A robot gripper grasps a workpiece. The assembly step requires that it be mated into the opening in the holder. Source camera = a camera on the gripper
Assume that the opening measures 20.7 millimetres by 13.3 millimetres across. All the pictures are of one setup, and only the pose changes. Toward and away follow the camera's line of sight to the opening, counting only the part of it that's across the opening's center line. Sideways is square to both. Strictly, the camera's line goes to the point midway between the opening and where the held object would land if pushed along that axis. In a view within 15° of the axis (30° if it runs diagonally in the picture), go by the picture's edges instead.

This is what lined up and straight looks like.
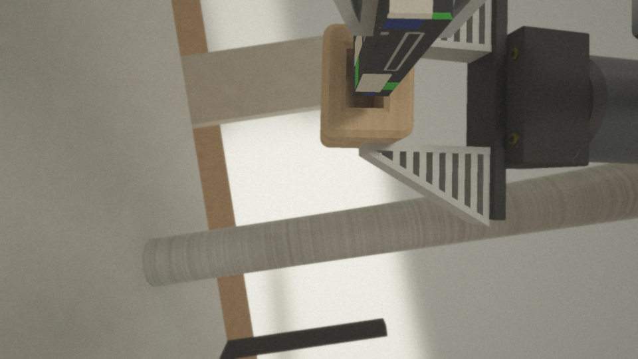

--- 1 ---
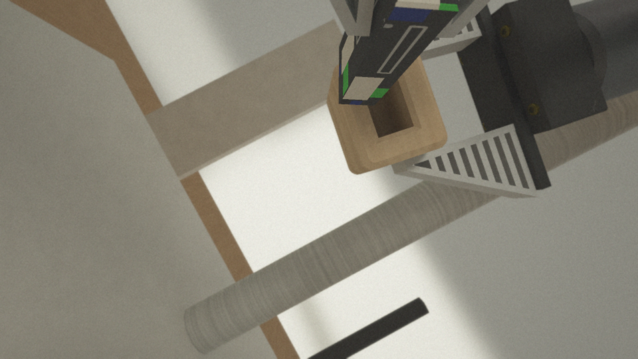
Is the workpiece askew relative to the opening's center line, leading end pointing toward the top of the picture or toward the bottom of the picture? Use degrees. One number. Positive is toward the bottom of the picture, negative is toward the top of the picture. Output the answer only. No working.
3

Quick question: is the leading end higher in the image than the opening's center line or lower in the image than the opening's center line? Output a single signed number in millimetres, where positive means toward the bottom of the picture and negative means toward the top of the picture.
-5

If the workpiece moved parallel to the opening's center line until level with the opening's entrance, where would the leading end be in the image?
x=351, y=87

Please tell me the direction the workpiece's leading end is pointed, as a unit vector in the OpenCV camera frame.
[-0.10, 0.10, 0.99]

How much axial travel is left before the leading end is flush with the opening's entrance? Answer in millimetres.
13 mm

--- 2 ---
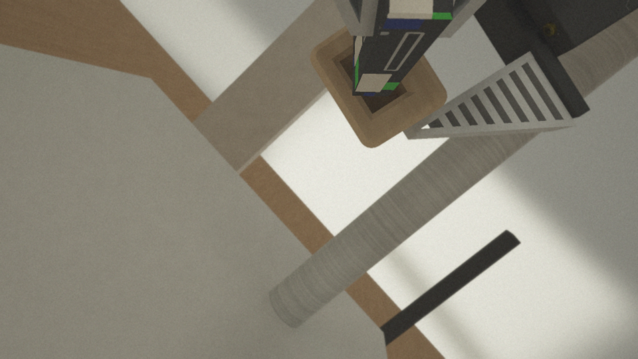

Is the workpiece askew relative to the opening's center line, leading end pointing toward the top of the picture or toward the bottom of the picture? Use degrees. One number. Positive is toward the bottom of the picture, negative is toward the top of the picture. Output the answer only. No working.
5

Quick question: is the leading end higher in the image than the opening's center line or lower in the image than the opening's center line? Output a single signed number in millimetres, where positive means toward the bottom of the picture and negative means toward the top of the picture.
-2

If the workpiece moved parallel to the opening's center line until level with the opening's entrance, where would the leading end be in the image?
x=370, y=69

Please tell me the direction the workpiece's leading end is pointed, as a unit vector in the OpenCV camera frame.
[0.00, 0.02, 1.00]

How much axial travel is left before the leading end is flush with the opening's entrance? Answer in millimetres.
Hard to tell when looking along the axis: about 0 to 10 mm. A look from the side would help.

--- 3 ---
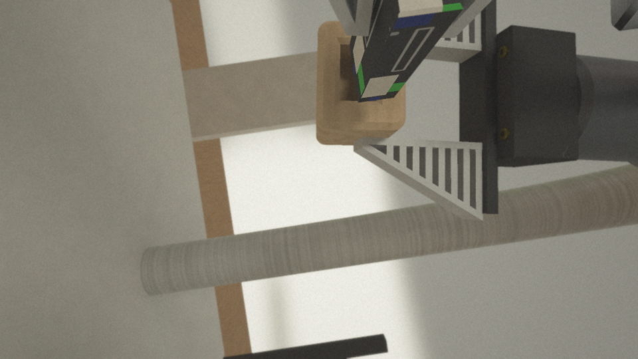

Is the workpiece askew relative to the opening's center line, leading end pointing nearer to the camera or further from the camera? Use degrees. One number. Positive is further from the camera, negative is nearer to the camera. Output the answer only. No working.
0

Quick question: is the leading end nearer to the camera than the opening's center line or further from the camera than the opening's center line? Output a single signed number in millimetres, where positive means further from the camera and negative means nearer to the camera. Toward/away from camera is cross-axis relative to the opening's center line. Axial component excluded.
-4

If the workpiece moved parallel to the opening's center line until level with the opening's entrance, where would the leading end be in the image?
x=364, y=86

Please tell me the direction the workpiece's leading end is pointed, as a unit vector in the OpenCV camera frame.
[0.00, 0.06, 1.00]

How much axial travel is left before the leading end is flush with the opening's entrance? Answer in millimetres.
15 mm

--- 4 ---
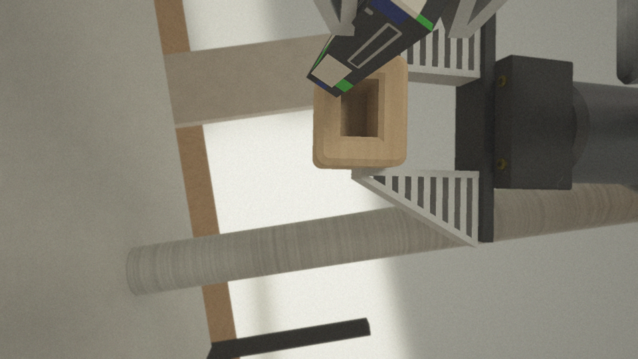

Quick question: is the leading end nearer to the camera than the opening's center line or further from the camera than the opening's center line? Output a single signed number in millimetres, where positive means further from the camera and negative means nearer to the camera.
5

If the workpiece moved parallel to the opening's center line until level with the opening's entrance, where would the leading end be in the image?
x=331, y=75

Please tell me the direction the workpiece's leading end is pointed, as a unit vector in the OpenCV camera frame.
[-0.24, 0.00, 0.97]

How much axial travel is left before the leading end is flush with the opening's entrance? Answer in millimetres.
Hard to tell when looking along the axis: about 5 to 19 mm. A look from the side would help.

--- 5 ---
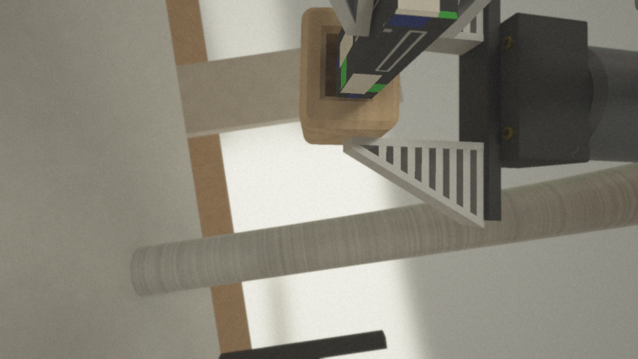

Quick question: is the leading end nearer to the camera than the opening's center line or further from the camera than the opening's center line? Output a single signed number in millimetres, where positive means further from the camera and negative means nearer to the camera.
-2

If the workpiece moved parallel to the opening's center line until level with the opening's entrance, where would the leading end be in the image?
x=353, y=70

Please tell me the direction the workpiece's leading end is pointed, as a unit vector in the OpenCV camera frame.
[-0.12, 0.04, 0.99]

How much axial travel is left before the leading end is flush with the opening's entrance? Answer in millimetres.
1 mm

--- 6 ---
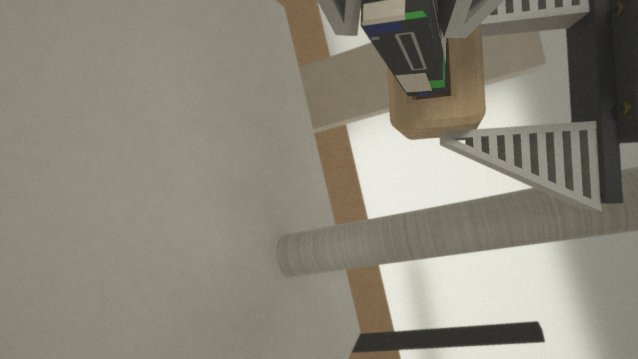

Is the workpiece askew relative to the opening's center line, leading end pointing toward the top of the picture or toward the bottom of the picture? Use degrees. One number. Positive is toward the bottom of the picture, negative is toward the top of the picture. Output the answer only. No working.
2

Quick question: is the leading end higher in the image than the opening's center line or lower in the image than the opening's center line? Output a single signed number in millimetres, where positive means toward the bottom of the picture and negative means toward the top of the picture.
4

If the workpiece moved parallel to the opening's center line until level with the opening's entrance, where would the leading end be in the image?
x=430, y=78

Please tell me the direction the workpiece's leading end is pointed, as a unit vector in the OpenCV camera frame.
[0.38, 0.03, 0.92]

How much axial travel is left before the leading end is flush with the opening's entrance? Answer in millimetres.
16 mm

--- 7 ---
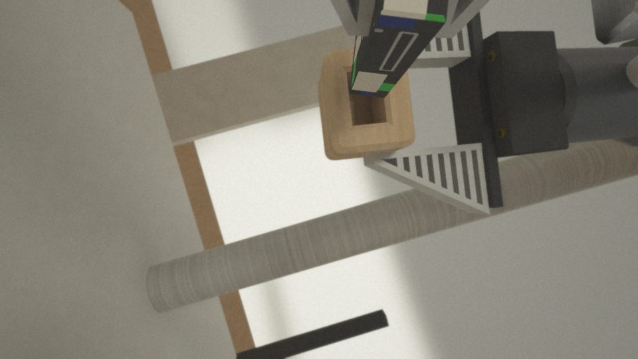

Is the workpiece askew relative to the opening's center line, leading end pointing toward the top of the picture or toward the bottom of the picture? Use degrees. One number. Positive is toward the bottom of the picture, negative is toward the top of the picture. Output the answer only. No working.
0

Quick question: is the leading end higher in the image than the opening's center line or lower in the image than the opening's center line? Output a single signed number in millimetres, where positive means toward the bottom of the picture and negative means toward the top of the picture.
-4

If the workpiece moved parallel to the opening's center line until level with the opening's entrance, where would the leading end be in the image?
x=357, y=86

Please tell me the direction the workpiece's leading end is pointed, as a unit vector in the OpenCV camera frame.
[0.00, 0.02, 1.00]

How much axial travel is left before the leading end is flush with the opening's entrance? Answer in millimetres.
23 mm
